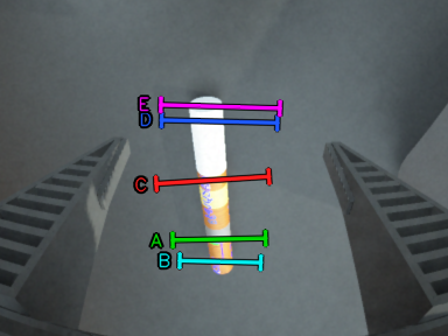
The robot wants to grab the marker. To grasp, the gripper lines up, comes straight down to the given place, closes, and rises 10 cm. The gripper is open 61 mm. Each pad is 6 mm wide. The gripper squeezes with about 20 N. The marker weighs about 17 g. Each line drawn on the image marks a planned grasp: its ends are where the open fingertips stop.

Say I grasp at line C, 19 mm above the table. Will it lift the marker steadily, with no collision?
No
